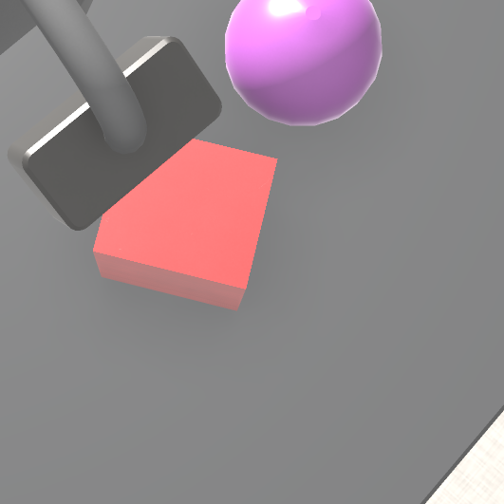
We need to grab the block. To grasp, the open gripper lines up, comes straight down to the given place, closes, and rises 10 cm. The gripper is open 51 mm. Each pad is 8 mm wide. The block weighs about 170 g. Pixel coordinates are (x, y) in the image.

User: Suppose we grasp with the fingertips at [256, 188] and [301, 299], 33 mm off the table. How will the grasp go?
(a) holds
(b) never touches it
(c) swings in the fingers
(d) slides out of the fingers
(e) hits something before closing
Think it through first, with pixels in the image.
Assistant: Way in: a finger hits the block at [267, 167].
Answer: e
